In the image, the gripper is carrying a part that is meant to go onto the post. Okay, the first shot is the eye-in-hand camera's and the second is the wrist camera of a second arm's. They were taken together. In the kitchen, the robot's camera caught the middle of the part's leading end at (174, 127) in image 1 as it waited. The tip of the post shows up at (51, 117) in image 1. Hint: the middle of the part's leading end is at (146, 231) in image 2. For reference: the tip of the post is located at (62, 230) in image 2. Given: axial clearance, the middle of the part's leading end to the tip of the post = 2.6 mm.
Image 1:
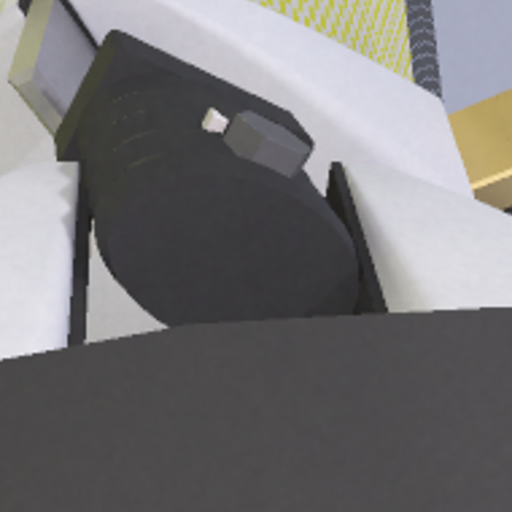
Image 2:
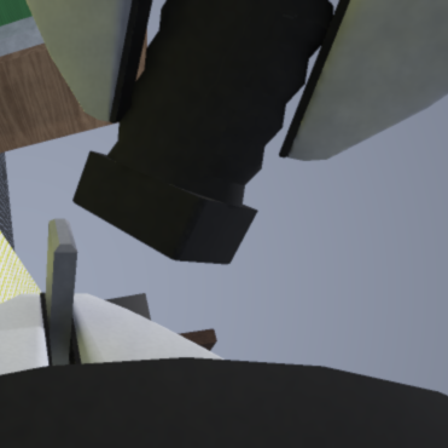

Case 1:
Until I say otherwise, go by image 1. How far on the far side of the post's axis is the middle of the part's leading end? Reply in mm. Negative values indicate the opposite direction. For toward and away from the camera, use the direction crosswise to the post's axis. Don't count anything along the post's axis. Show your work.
Image 1: leading end at (174, 127), post at (51, 117)
Image 2: leading end at (146, 231), post at (62, 230)
Let g be the gap along the axis, d the offset away from image 1's camera, and s the offset to the right in image 1
s ≈ 13.1 mm
In image 1 it looks -2.0 mm out along the axis: 0.58 g + 0.81 d - 0.08 s = -2.0
In image 2 it looks 0.5 mm out along the axis: 0.91 g - 0.34 d - 0.22 s = 0.5
Solving: g = 2.6 mm, d = -3.0 mm
Answer: -3.0
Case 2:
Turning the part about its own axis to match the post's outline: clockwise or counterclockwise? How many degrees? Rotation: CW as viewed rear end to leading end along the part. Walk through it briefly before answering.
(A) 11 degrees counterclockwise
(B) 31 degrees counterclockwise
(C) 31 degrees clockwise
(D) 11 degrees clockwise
Across its leading end, its midline runs from (144, 182) to (206, 70)
Matched to the post, that would run from (119, 162) to (230, 92)
So it's rolled about 31° counterclockwise
Answer: C
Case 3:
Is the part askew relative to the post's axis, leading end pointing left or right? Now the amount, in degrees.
8 degrees left
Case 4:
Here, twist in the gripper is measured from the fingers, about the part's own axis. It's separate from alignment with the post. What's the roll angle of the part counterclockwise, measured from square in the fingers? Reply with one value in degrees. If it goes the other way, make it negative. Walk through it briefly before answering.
Across its leading end, its midline runs from (144, 182) to (206, 70)
Square in the fingers, that would run from (172, 188) to (176, 64)
So it's rolled about 26° clockwise
Answer: -26
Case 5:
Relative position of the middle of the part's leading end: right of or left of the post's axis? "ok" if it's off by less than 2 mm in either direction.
Right
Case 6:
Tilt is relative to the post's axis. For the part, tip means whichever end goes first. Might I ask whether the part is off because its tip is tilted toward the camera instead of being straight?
No
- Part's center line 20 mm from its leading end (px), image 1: (209, 206)
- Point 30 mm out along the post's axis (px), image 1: (3, 320)
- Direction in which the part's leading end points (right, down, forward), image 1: [-0.12, -0.35, 0.93]
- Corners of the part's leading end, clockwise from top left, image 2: (69, 200), (126, 210), (232, 265), (174, 261)
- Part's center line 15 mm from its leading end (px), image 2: (189, 131)
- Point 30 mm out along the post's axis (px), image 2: (75, 20)
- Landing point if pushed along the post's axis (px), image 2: (143, 246)
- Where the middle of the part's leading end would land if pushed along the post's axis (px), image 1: (175, 114)
